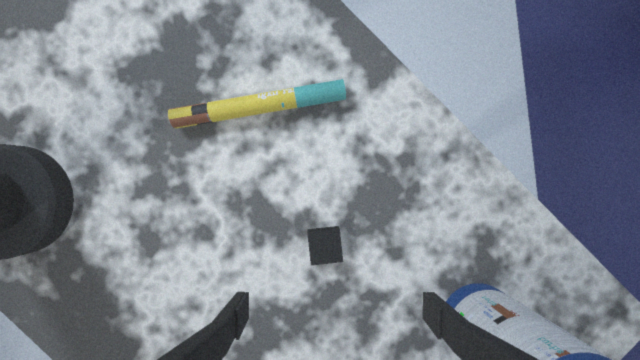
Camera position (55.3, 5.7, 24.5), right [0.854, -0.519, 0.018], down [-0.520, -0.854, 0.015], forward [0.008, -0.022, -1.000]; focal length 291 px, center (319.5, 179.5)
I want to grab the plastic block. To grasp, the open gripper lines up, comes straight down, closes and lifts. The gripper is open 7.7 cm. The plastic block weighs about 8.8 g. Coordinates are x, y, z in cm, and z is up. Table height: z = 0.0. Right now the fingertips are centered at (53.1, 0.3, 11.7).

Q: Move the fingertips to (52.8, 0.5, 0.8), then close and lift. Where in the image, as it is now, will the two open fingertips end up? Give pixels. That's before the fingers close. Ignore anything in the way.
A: (274, 245) and (368, 245)

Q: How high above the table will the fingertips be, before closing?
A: 0.8 cm

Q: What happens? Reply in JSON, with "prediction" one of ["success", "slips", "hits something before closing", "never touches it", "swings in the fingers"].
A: {"prediction": "success"}

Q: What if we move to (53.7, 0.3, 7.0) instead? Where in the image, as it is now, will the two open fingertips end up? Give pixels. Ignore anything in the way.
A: (274, 264) and (401, 265)

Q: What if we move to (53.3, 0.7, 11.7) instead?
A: (248, 295) and (421, 295)

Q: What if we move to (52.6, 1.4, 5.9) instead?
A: (253, 254) and (373, 255)

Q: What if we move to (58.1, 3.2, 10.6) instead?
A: (310, 188) and (470, 189)
